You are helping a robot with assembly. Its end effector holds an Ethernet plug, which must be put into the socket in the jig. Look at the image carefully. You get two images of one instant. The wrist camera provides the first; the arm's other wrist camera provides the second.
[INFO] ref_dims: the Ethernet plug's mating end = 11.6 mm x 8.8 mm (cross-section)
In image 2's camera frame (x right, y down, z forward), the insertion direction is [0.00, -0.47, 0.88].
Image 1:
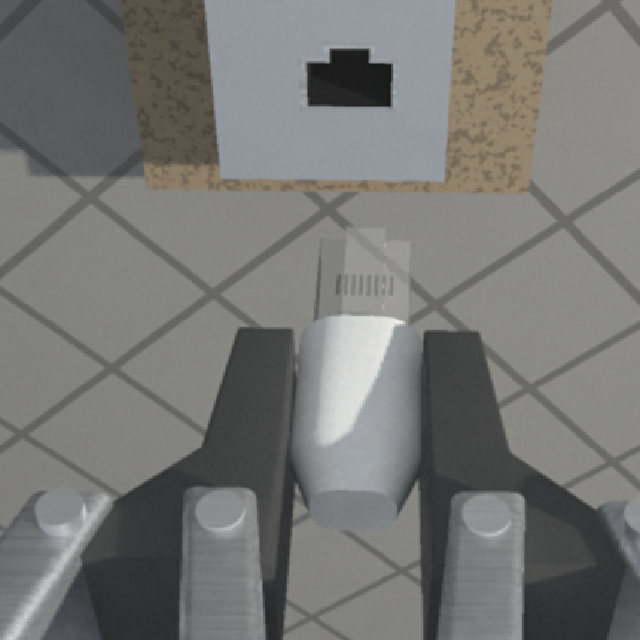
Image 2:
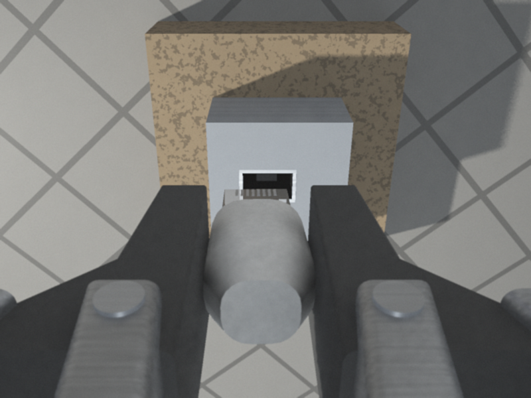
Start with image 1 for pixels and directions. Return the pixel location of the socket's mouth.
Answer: (349, 84)
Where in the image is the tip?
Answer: (365, 255)
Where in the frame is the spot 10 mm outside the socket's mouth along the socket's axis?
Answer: (347, 122)
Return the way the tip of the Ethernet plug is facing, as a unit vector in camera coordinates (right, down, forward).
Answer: [0.04, -0.77, 0.64]
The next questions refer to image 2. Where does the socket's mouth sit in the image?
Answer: (267, 186)
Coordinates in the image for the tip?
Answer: (255, 205)
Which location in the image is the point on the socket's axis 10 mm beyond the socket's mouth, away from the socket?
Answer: (268, 206)
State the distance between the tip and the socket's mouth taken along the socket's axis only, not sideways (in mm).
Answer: 27 mm
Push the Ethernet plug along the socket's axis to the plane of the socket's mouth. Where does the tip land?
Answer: (256, 150)
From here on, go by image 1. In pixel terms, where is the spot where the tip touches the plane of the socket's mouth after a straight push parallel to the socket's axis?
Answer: (368, 141)
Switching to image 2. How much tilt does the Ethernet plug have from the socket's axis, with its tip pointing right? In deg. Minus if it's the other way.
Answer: -1.4
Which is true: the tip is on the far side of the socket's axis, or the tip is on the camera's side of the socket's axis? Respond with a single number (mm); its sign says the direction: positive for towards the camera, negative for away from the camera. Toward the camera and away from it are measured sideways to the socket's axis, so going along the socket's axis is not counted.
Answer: 10
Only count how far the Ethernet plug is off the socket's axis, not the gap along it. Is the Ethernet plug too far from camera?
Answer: No
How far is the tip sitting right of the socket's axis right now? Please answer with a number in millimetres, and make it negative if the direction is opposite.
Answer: -3
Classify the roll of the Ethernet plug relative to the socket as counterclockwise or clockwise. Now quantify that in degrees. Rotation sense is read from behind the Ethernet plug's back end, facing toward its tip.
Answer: 0.0°
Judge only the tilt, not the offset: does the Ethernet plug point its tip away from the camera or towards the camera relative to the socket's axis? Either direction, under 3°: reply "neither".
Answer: away
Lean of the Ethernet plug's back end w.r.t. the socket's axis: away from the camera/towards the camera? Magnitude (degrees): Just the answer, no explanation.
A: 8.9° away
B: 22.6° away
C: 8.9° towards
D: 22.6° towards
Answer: C
